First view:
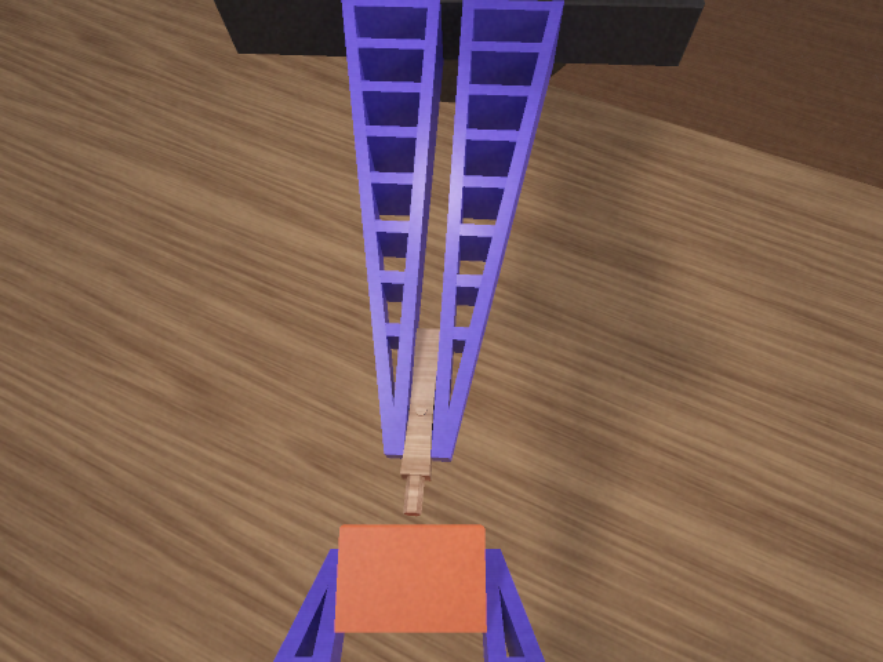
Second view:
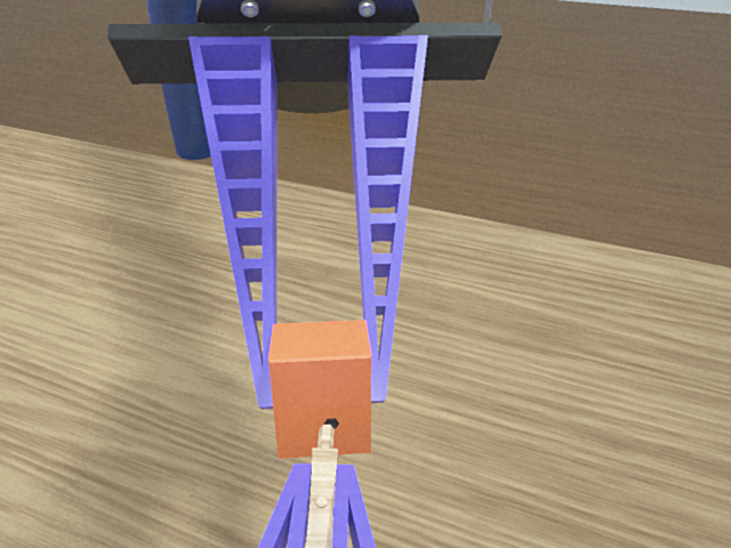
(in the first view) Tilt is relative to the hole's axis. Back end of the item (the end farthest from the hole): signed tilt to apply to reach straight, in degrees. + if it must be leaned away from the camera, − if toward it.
-8°
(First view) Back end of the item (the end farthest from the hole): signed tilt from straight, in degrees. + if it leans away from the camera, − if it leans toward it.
8°
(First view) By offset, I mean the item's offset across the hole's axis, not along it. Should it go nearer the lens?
No
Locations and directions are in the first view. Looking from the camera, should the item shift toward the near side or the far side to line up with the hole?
Far side
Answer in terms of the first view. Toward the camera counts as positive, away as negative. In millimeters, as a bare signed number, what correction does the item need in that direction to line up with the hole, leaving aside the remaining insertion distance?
-1.2
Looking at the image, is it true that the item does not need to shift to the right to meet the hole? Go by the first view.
Yes
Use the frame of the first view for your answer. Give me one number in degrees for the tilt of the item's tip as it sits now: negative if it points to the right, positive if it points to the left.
+5°
